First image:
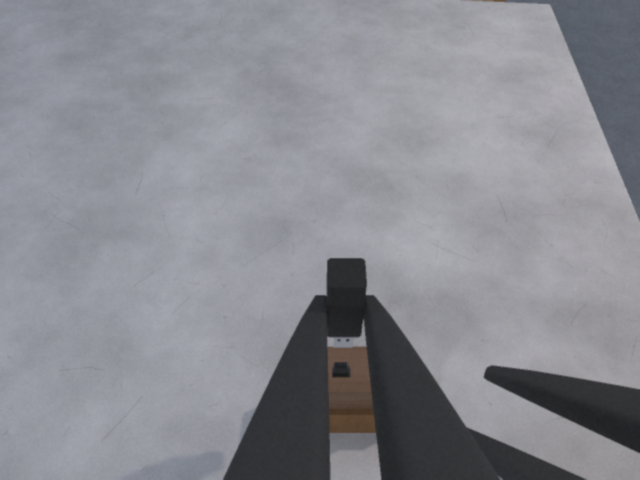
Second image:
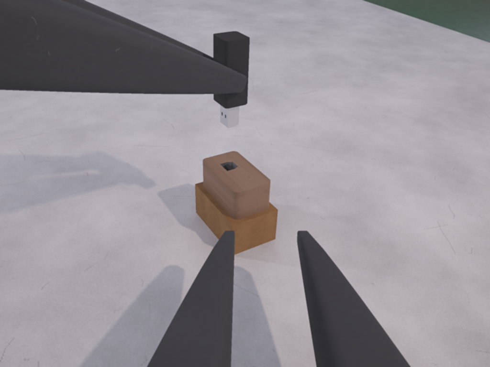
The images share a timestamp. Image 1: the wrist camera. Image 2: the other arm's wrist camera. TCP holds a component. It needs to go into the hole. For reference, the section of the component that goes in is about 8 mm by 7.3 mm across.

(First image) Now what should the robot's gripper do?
It's lined up and straight, so slide it straight in.
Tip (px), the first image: [342, 340]
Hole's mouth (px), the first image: [341, 369]
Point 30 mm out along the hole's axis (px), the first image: [343, 333]
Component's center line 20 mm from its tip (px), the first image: [344, 312]
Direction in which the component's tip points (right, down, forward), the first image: [0.00, 0.67, 0.74]
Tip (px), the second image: [229, 123]
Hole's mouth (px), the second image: [229, 165]
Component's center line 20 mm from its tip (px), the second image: [230, 87]
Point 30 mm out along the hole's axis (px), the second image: [230, 115]
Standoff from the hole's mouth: 25.2 mm
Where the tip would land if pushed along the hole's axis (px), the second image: [229, 165]
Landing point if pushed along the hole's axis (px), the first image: [340, 369]
